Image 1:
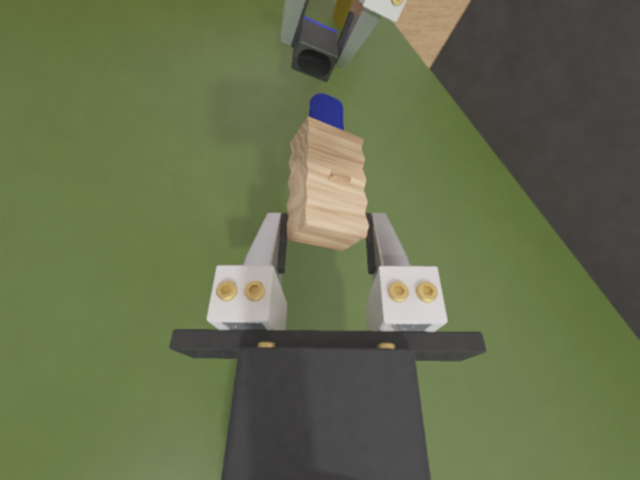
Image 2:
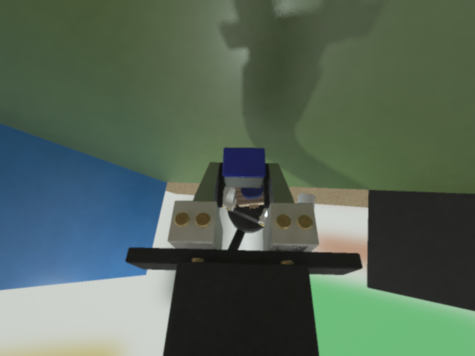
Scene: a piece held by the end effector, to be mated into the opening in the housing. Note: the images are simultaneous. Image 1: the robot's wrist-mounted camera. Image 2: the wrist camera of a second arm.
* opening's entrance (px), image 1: (314, 63)
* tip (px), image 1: (326, 104)
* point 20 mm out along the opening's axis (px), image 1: (313, 88)
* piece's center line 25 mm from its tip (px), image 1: (326, 148)
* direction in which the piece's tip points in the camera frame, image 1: [0.01, -0.93, 0.37]
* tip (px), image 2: (252, 189)
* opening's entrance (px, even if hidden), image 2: (243, 175)
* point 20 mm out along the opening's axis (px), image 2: (243, 183)
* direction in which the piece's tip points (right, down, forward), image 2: [-0.08, -0.16, -0.98]
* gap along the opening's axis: 30.3 mm
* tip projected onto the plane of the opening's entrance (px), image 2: (254, 178)
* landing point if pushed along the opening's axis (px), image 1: (326, 65)
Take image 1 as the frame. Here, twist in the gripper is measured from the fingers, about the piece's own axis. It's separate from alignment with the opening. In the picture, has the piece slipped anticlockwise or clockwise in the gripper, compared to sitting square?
clockwise
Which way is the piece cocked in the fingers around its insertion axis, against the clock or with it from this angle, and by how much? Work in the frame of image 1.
With the clock, 30°
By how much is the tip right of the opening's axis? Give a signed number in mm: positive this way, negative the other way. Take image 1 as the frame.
6.3
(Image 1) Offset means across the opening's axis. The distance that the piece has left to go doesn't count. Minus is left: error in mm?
6.3 mm
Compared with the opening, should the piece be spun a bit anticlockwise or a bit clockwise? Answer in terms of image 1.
anticlockwise
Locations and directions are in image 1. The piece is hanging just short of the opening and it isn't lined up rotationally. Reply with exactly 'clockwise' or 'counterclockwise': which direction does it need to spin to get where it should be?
counterclockwise
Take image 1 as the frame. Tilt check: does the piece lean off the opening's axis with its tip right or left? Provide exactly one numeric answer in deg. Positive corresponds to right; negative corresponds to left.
0
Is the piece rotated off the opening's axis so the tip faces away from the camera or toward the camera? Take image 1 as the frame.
toward
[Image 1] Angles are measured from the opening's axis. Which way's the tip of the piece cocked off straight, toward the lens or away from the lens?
Toward
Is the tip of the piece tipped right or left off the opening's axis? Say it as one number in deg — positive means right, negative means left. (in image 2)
-2
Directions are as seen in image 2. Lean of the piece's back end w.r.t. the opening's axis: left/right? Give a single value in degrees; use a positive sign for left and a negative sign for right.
-2
